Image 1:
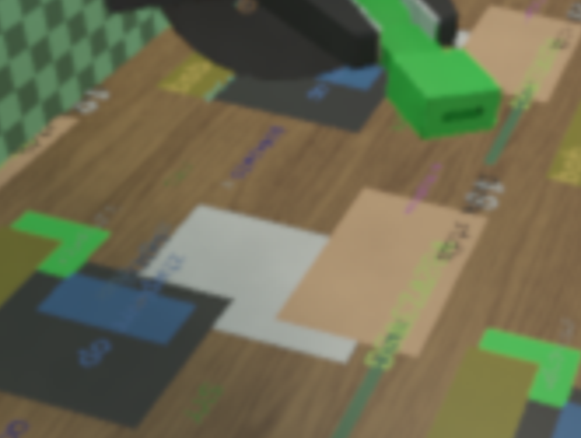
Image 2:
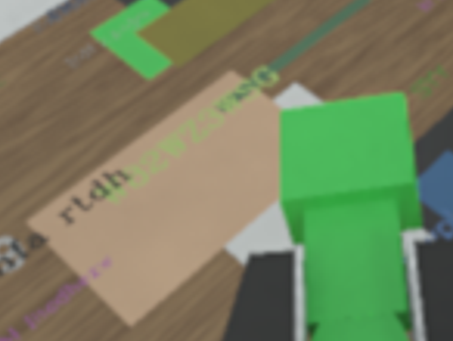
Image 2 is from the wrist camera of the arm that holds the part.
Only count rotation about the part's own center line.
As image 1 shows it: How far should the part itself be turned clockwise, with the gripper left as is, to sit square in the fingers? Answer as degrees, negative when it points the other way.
-6
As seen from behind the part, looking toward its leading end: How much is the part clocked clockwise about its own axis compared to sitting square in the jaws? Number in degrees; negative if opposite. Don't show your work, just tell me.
-6
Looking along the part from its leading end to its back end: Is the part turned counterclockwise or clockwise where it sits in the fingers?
Clockwise
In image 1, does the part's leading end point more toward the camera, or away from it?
Toward
